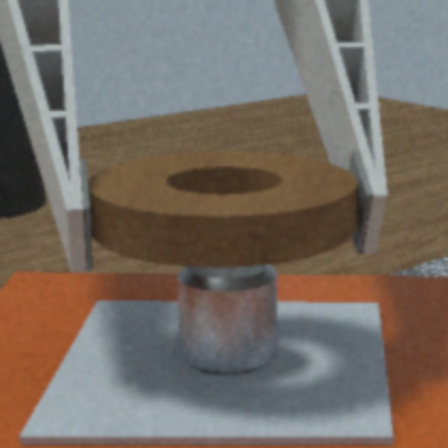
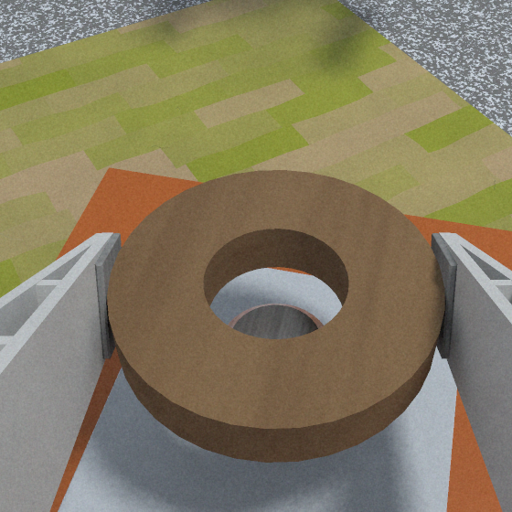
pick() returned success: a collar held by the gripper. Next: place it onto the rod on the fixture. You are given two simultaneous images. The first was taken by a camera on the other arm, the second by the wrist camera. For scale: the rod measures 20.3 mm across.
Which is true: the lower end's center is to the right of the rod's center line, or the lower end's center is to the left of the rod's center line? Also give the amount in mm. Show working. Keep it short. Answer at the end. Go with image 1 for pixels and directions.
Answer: Lower end at (225, 226), rod at (227, 265)
Gap along the axis ≈ 8.0 mm
Pushed straight on, it lands at (226, 263)
Its miss has a component of 1.4 px to the left
Scale that way ≈ 4.93 px/mm
Offset = 1.4 / 4.93 = 0.3 mm
Final answer: left, 0.3 mm
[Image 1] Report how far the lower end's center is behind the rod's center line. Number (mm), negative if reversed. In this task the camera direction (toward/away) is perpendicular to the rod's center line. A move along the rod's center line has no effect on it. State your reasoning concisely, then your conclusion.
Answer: Image 1: lower end at (225, 226), rod at (227, 265)
Image 2: lower end at (276, 318), rod at (275, 340)
Let g be the gap along the axis, d the offset away from image 1's camera, and s the offset to the right in image 1
s ≈ -0.3 mm
In image 1 it looks 7.9 mm out along the axis: 0.95 g + 0.31 d = 7.9
In image 2 it looks 3.7 mm out along the axis: 0.59 g - 0.8 d + 0.11 s = 3.7
Solving: g = 7.9 mm, d = 1.2 mm
Final answer: 1.2
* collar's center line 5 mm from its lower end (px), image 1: (224, 202)
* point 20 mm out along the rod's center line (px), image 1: (225, 170)
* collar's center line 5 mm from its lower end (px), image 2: (276, 299)
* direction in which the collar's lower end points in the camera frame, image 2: [0.00, 0.68, 0.73]
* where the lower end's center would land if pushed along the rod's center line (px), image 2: (276, 346)
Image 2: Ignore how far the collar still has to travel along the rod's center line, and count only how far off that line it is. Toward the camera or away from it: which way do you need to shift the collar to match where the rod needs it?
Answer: Away
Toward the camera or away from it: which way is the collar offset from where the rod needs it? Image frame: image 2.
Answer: Toward
